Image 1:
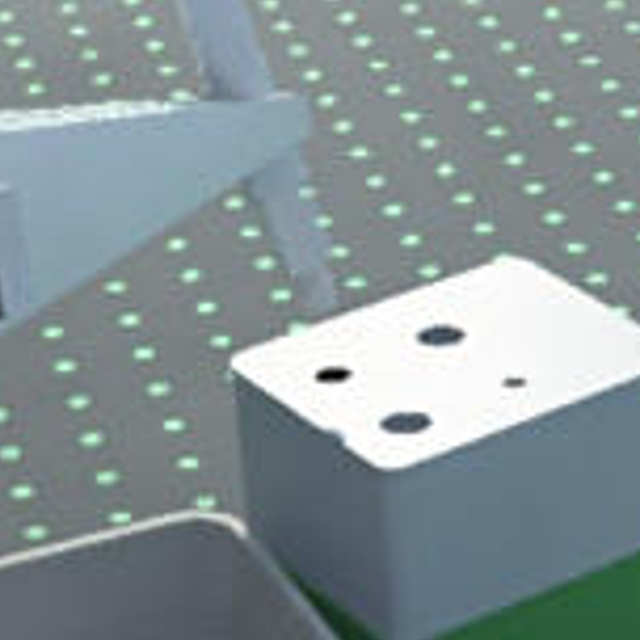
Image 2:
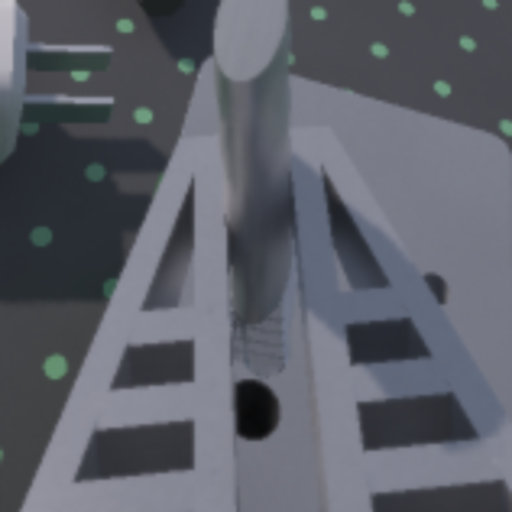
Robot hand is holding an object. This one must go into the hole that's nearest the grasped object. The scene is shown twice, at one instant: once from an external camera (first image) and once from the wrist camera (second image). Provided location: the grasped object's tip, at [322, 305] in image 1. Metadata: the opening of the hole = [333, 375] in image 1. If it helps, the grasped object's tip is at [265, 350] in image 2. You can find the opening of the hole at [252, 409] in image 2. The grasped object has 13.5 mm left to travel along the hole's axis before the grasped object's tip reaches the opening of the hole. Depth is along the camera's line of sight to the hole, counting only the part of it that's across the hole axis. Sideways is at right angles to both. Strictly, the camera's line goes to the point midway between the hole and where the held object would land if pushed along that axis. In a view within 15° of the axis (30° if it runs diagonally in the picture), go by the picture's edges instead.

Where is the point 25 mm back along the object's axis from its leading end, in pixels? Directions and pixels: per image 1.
[274, 180]
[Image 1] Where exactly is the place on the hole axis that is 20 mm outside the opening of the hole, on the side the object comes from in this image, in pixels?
[325, 274]
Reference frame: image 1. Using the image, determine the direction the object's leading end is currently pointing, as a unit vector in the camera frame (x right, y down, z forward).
[0.31, 0.87, 0.39]
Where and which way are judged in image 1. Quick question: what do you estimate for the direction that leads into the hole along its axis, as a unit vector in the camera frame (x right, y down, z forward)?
[0.04, 0.88, 0.47]
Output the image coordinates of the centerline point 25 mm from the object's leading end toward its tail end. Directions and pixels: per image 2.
[261, 255]
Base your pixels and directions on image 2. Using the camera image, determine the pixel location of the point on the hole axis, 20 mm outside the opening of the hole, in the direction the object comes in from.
[288, 320]
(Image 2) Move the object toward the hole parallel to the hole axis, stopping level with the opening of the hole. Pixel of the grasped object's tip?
[242, 409]
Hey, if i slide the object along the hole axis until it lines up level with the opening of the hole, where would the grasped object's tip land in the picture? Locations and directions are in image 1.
[327, 373]
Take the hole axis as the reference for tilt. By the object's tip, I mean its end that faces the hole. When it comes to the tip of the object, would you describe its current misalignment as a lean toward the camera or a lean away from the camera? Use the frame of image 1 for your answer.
Toward
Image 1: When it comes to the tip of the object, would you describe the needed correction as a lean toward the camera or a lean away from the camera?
Away
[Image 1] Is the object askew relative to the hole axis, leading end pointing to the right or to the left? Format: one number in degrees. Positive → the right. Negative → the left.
15
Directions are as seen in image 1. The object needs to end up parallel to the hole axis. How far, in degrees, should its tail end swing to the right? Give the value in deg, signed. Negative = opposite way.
15
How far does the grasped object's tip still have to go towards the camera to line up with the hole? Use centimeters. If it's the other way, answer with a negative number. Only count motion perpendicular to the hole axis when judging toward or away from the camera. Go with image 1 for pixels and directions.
0.09
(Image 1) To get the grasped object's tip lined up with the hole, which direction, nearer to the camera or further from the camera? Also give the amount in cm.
nearer, 0.09 cm
